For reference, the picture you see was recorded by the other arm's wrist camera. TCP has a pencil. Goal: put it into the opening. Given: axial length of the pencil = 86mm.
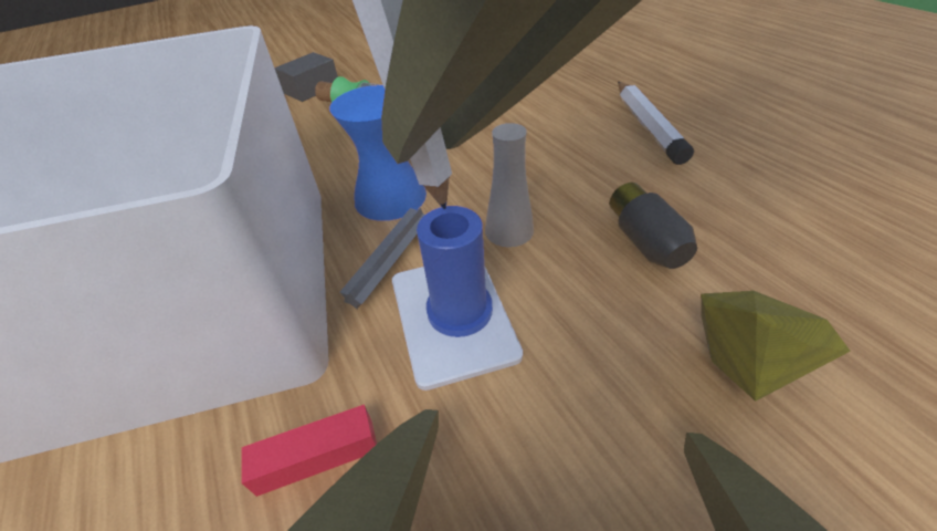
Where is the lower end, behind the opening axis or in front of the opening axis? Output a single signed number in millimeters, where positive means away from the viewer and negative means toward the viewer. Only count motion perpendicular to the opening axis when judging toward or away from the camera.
6
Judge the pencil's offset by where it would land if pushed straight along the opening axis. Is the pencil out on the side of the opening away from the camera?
Yes
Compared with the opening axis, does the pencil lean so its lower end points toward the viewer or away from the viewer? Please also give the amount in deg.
14° away
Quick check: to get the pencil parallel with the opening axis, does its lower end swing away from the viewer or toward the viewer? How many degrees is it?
14° toward
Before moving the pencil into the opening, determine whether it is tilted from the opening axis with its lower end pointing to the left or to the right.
right
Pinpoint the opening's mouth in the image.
(449, 225)
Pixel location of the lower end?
(444, 208)
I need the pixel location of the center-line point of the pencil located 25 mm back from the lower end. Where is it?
(426, 150)
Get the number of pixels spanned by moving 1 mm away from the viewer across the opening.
2.2
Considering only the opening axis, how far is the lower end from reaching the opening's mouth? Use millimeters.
2 mm
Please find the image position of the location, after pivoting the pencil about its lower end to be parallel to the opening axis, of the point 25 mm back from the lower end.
(435, 134)
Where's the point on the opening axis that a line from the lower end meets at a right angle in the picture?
(448, 220)
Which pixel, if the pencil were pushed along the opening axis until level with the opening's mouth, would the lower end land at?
(445, 213)
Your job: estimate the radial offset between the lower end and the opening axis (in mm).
6
